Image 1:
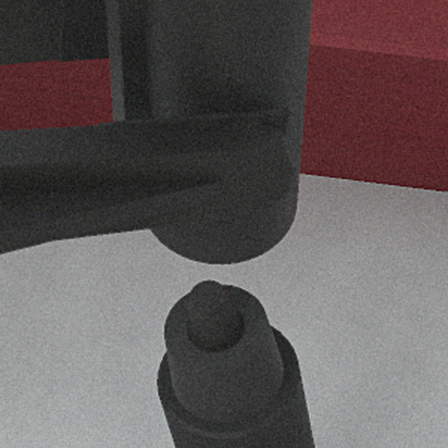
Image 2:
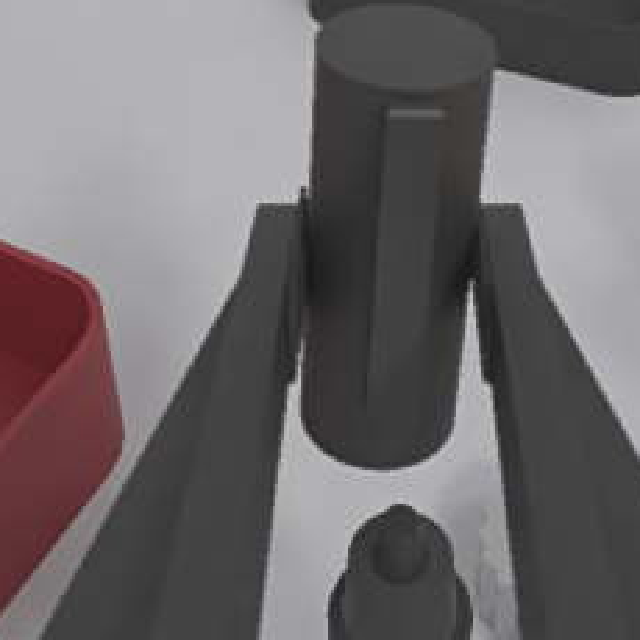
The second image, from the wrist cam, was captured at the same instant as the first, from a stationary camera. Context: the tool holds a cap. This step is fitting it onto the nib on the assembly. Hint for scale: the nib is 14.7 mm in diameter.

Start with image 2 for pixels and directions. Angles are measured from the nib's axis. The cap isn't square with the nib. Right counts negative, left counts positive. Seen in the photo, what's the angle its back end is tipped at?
-4°
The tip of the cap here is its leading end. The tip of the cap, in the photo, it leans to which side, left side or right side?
left
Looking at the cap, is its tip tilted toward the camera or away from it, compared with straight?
toward
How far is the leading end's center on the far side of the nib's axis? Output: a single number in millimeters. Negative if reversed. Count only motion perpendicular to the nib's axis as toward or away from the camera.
4.2
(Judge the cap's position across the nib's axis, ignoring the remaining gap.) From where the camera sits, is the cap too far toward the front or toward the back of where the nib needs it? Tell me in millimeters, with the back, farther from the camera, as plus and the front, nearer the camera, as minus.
+4.2 mm
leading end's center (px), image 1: [219, 200]
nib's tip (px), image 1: [207, 295]
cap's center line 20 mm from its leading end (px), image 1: [220, 98]
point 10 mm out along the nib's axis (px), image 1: [195, 249]
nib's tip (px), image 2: [400, 519]
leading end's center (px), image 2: [377, 411]
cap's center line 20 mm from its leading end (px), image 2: [387, 275]
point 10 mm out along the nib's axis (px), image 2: [400, 467]
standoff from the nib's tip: 14.8 mm
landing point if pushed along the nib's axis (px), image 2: [378, 489]
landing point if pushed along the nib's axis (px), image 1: [235, 269]
